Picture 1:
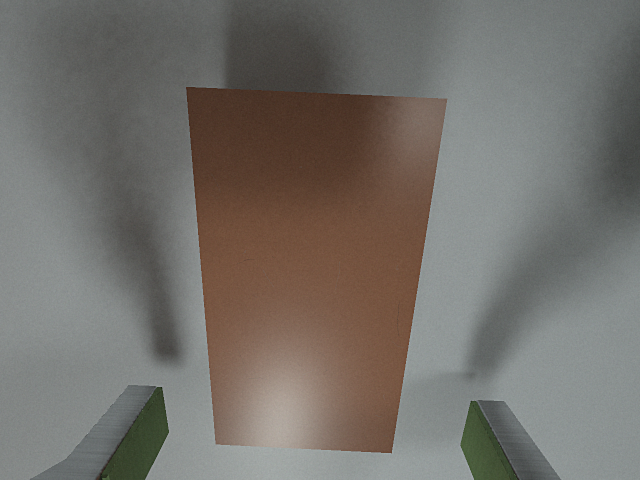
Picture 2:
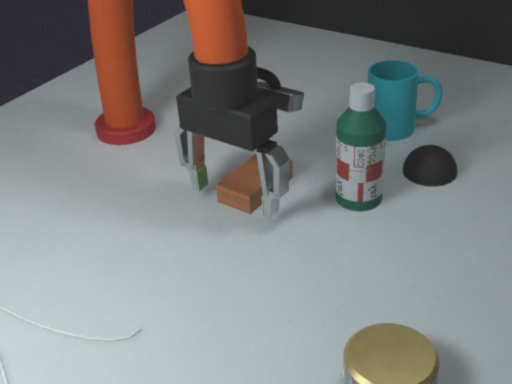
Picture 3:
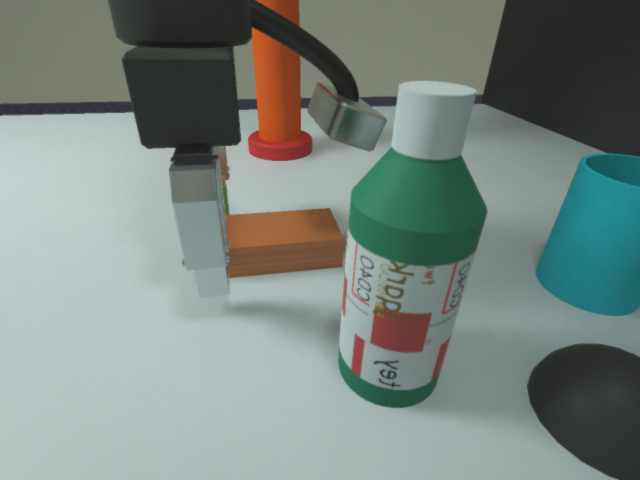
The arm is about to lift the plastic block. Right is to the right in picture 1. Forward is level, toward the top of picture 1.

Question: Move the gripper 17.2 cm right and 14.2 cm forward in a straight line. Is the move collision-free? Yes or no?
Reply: No
